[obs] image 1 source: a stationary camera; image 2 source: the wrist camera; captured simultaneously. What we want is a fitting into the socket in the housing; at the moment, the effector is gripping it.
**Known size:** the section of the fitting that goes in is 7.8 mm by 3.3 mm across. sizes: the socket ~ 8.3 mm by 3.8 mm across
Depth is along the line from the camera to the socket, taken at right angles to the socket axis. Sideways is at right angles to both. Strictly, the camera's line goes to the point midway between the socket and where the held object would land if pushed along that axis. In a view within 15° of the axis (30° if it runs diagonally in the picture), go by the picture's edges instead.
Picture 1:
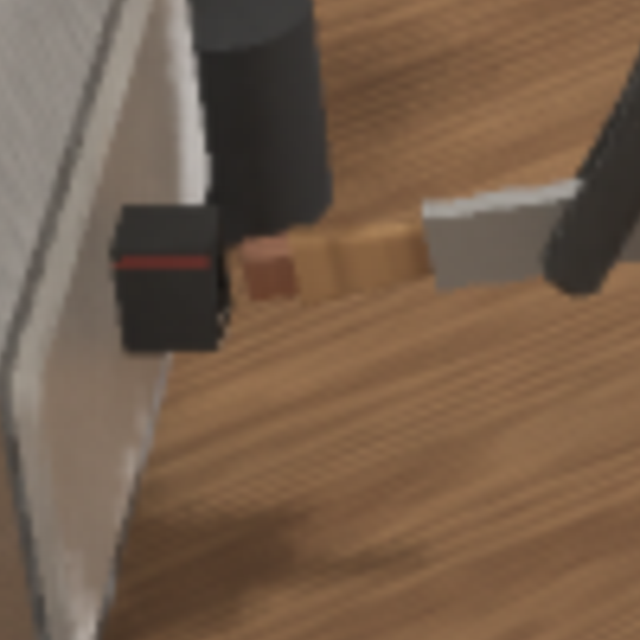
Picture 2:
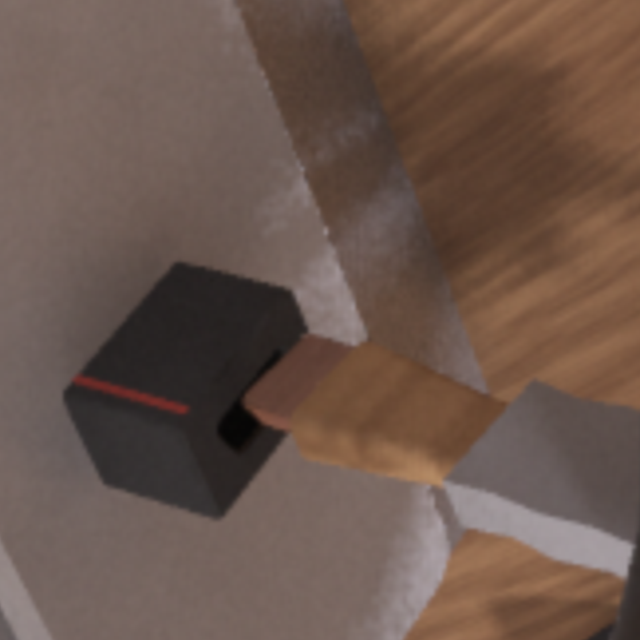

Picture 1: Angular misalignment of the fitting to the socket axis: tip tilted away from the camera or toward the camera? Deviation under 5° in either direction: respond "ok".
ok
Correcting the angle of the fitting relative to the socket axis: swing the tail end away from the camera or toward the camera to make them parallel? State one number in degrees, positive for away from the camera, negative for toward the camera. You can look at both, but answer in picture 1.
-1
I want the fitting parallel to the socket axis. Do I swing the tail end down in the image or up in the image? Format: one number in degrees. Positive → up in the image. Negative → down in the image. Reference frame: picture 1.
-8
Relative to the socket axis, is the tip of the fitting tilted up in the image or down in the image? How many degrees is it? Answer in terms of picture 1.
down, 8°
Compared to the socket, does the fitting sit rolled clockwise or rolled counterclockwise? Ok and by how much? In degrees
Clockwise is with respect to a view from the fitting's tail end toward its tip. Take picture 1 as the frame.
clockwise, 3°
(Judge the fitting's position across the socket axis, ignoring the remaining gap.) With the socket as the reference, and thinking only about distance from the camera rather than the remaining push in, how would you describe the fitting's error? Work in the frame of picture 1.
Further from the camera than the target
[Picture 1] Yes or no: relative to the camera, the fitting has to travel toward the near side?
Yes
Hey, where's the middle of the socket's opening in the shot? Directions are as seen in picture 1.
(221, 279)
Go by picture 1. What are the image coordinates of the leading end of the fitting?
(246, 274)
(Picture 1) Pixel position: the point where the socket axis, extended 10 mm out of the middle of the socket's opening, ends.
(305, 278)
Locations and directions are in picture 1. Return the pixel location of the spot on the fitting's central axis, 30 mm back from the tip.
(494, 238)
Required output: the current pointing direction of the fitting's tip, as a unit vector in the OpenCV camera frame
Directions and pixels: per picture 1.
[-0.99, 0.14, 0.02]
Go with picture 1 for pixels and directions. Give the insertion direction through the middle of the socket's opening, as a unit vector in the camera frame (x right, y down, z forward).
[-1.00, 0.01, 0.03]
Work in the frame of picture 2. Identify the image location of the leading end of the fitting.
(282, 381)
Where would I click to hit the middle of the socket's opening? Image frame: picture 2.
(258, 404)
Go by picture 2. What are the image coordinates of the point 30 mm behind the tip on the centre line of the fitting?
(581, 478)
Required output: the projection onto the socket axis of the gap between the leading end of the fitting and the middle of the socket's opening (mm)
2.5 mm
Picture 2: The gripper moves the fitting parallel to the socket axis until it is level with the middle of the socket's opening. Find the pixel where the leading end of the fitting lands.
(256, 374)
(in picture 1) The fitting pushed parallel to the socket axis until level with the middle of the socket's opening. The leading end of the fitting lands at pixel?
(224, 275)
